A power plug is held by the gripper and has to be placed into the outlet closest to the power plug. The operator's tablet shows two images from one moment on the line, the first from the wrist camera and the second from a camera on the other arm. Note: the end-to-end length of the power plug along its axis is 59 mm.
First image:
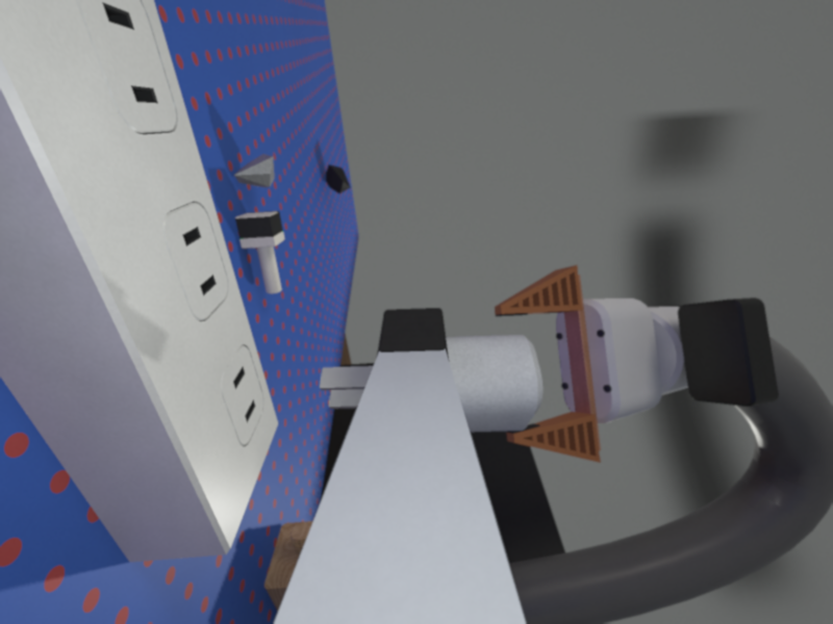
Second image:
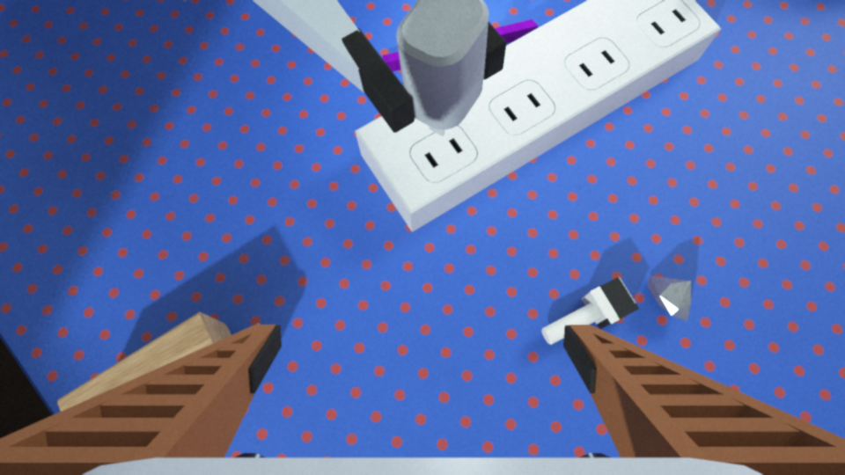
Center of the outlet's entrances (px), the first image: [245, 394]
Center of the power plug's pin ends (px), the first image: [325, 388]
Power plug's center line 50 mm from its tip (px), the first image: [495, 383]
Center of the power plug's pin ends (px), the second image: [445, 119]
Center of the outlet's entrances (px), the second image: [443, 152]
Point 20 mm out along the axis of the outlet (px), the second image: [444, 131]
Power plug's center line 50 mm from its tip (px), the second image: [443, 40]
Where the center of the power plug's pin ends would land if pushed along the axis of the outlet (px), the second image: [444, 147]
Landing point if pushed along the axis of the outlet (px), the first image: [241, 394]
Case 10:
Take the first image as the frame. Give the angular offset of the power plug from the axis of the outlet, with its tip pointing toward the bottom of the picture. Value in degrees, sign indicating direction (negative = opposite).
-2
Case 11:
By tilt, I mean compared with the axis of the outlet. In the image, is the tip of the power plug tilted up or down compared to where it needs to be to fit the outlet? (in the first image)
up
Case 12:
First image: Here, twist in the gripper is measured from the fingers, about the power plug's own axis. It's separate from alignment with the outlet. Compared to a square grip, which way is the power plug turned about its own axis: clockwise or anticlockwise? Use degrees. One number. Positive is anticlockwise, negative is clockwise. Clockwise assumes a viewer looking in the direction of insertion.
25
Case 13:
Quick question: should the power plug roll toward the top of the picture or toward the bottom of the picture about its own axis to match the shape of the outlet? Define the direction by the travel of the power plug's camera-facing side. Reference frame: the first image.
Up
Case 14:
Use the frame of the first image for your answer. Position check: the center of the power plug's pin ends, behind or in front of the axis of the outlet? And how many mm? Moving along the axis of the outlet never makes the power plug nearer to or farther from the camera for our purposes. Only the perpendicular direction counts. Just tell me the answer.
In front, 2.5 mm
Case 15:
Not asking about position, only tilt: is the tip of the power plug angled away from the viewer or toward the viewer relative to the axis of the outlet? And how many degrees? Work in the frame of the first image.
0°
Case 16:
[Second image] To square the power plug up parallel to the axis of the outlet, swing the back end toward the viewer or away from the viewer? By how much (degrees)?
0°
